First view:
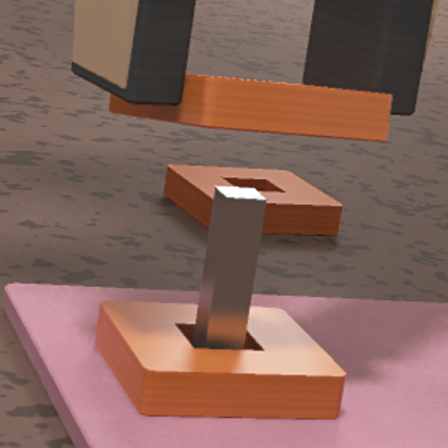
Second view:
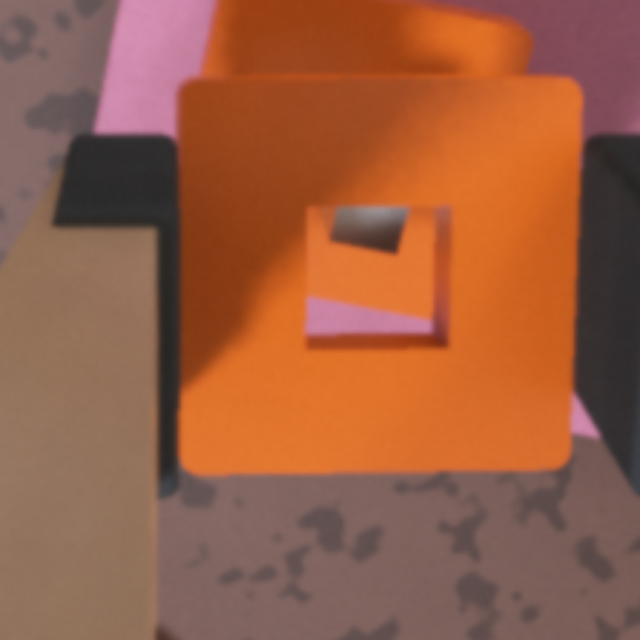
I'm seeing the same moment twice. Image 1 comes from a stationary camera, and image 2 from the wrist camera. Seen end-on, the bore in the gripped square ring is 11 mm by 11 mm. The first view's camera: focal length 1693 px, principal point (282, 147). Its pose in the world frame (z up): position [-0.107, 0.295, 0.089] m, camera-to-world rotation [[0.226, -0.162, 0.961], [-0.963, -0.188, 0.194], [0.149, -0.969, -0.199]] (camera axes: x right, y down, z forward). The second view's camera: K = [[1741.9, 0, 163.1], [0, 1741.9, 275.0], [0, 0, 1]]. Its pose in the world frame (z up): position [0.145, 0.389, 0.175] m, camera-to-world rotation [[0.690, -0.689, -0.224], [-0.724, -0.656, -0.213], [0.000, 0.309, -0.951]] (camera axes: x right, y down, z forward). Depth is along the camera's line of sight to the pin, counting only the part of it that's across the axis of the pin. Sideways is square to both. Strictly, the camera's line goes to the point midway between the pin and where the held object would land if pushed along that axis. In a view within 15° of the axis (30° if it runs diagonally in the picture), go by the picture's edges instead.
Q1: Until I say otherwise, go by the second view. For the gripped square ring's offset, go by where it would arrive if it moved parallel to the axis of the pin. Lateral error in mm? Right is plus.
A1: -2.0 mm
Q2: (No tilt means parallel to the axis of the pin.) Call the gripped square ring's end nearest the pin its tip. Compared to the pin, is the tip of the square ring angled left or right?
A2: Left.
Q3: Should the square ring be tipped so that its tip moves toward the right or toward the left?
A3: Its tip should move toward the right.
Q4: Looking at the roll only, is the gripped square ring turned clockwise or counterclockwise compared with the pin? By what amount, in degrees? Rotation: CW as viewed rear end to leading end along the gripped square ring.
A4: counterclockwise, 11.6°
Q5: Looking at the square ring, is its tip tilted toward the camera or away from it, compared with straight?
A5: away
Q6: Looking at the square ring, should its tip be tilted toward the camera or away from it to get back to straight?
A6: toward
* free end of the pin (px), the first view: (240, 192)
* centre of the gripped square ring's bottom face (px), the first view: (245, 127)
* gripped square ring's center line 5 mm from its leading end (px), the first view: (248, 92)
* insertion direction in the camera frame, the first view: [-0.15, 0.97, 0.20]
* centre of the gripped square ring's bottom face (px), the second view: (365, 265)
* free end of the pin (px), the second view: (371, 215)
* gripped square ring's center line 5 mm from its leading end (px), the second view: (375, 274)
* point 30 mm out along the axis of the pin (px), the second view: (421, 336)
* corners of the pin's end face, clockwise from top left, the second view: (345, 175), (414, 188), (397, 255), (329, 242)
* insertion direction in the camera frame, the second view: [0.00, -0.31, 0.95]
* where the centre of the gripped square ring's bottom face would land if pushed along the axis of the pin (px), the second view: (352, 229)
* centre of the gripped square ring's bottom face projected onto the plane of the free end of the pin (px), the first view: (235, 195)
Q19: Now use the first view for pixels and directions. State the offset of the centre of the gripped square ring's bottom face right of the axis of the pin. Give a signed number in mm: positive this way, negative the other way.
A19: -0.8
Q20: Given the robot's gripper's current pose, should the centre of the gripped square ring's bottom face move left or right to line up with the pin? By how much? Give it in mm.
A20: right, 0.8 mm
